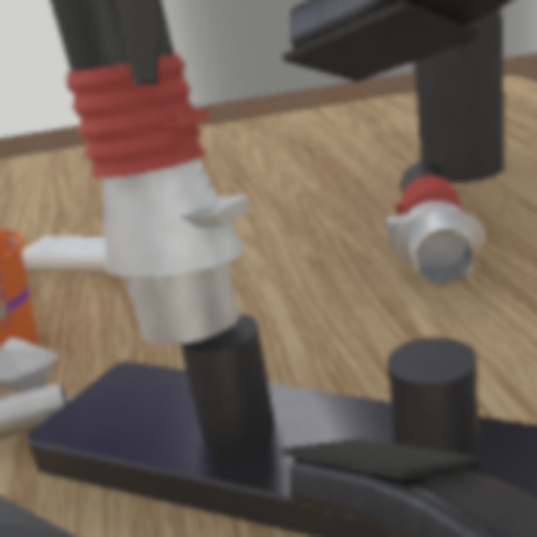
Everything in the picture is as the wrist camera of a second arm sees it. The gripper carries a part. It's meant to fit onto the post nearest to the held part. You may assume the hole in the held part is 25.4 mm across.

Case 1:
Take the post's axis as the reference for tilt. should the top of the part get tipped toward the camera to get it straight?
yes
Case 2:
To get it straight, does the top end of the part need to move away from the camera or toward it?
Toward
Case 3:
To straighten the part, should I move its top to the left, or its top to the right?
Top to the right
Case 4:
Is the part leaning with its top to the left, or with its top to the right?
Top to the left
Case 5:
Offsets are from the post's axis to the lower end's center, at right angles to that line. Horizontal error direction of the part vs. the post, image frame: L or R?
L
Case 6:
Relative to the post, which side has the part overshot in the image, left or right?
Left
